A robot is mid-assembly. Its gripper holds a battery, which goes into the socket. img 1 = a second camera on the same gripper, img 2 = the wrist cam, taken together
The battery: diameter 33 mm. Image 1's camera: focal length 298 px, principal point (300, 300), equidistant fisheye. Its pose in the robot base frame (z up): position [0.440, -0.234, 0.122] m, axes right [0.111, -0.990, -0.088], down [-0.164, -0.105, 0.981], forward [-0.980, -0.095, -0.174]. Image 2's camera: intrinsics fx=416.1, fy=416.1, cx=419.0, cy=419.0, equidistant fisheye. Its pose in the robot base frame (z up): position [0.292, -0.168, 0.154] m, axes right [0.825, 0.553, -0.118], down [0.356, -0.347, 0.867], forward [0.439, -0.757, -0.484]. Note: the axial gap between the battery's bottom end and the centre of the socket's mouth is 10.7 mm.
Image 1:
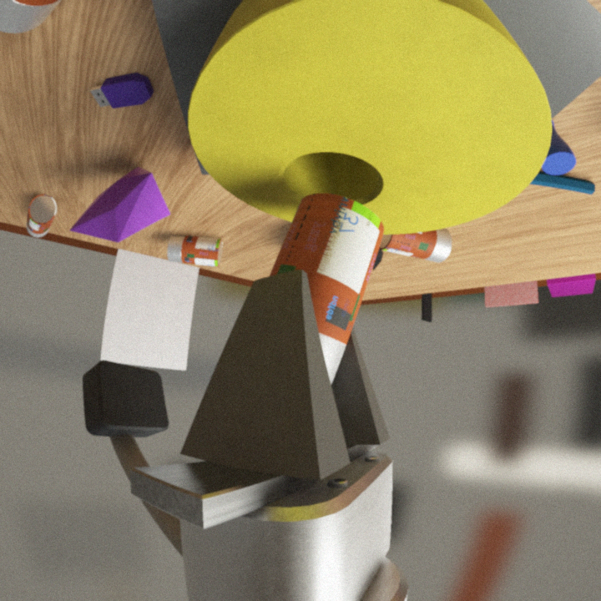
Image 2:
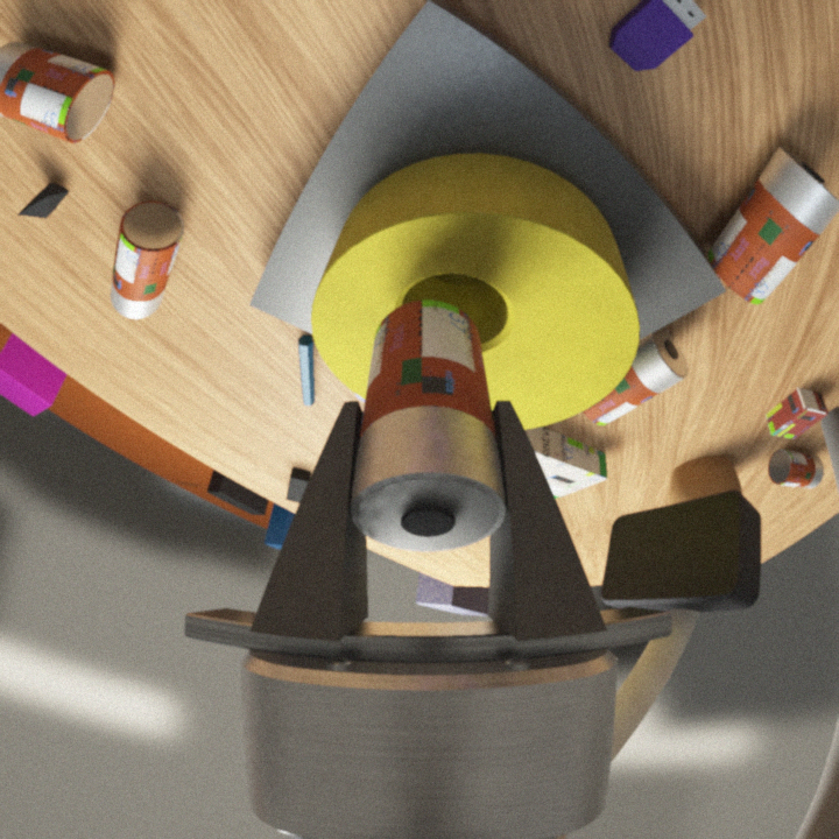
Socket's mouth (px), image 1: (330, 184)
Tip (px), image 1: (341, 218)
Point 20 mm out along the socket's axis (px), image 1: (327, 233)
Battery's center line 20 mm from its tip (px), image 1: (323, 266)
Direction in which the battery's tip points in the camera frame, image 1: [0.35, -0.92, 0.14]
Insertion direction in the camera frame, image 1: [0.09, -0.98, 0.17]
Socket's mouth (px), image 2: (454, 318)
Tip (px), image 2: (427, 345)
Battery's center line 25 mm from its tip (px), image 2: (427, 400)
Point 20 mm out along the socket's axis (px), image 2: (449, 367)
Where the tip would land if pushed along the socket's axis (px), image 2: (430, 320)
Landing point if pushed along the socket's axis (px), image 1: (342, 193)
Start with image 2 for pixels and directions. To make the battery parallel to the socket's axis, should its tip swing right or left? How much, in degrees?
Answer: 6° right
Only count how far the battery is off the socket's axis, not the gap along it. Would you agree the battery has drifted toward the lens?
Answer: No
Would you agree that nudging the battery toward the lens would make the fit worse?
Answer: No
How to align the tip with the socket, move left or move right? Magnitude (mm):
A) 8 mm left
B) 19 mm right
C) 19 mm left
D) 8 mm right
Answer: D
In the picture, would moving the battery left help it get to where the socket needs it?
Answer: No
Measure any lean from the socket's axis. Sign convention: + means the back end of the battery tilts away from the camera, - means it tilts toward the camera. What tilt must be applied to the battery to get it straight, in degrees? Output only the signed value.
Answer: +15
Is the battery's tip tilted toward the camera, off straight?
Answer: No.
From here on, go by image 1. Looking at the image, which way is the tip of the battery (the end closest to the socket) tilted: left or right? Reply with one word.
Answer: right
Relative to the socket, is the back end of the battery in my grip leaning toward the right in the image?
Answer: No
